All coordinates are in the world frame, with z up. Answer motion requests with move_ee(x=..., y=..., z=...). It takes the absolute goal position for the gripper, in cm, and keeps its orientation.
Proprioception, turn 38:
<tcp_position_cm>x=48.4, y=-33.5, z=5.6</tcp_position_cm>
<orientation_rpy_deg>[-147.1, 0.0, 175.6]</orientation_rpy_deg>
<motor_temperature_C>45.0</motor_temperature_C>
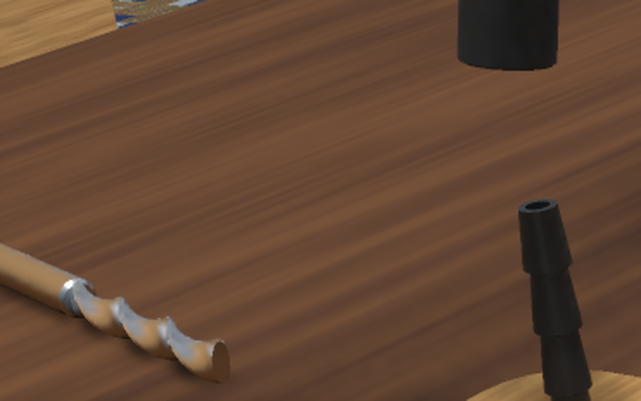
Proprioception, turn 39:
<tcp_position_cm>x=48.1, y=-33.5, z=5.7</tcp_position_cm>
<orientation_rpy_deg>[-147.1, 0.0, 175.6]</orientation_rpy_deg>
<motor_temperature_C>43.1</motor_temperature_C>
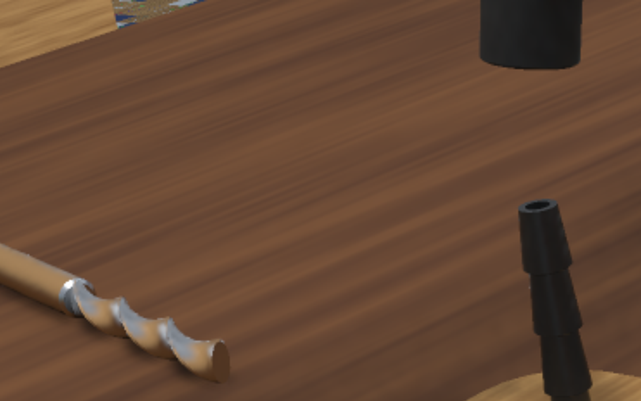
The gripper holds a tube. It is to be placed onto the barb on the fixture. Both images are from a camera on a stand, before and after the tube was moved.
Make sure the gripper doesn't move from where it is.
move_ee(x=48.1, y=-33.5, z=5.7)
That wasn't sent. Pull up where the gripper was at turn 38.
x=48.4, y=-33.5, z=5.6
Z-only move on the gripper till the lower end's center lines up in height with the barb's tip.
move_ee(x=48.1, y=-33.5, z=4.2)
